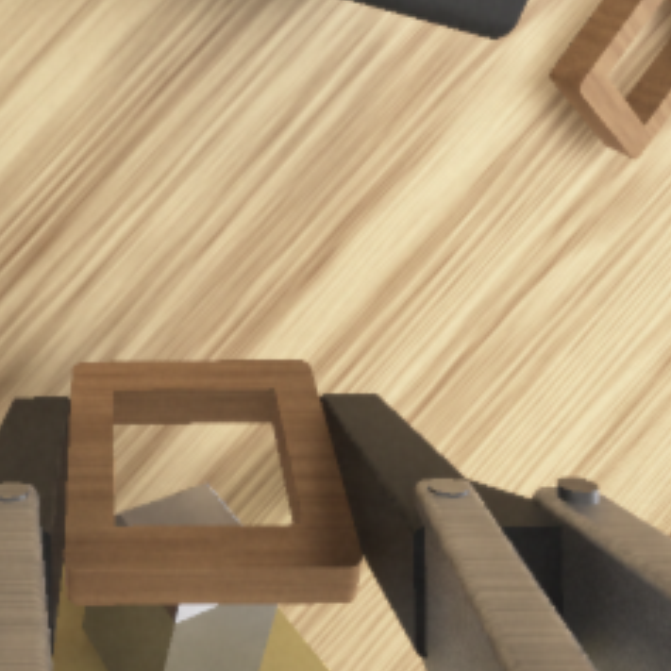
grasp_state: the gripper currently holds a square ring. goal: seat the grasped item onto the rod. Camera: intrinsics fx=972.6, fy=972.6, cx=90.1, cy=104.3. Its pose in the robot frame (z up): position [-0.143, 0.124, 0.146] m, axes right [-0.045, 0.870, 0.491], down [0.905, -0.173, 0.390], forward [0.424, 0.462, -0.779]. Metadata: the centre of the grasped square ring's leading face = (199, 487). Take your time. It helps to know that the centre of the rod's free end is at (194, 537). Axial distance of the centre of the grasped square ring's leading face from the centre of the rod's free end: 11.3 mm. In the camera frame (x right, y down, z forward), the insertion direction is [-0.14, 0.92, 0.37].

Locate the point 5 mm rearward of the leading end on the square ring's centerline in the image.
(200, 465)

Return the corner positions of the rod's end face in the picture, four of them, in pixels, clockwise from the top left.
(119, 514), (206, 484), (271, 561), (180, 598)

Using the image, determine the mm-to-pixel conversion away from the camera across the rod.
4.6

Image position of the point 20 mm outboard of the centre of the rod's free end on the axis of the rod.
(216, 441)

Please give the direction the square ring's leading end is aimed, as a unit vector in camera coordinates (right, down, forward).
[0.03, 0.89, 0.45]

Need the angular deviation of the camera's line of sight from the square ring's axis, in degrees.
42

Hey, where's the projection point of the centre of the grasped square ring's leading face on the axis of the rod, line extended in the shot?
(206, 484)

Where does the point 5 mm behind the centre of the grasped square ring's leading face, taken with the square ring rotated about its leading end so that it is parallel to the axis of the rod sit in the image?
(205, 463)

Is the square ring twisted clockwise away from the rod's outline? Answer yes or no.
Yes

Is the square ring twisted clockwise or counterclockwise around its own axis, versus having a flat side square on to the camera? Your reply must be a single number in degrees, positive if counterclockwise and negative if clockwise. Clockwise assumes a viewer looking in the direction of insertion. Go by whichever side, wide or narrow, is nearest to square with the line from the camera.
6

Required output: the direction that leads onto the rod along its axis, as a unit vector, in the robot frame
[0.99, -0.11, 0.00]

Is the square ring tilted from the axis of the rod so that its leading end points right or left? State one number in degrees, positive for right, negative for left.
8

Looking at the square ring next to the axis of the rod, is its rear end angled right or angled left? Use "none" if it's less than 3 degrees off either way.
Left

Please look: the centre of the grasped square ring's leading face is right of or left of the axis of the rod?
Left

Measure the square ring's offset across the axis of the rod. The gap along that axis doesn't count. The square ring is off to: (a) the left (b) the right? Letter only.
a

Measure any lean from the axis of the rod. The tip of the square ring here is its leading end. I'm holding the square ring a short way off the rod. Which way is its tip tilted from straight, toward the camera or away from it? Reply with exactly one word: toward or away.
away

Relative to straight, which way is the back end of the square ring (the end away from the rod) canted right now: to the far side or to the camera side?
Camera side

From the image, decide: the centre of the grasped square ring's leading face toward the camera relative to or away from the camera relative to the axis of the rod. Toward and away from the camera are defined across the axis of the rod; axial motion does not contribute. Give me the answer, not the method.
Toward

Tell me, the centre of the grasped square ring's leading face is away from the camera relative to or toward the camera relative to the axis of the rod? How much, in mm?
1 mm toward
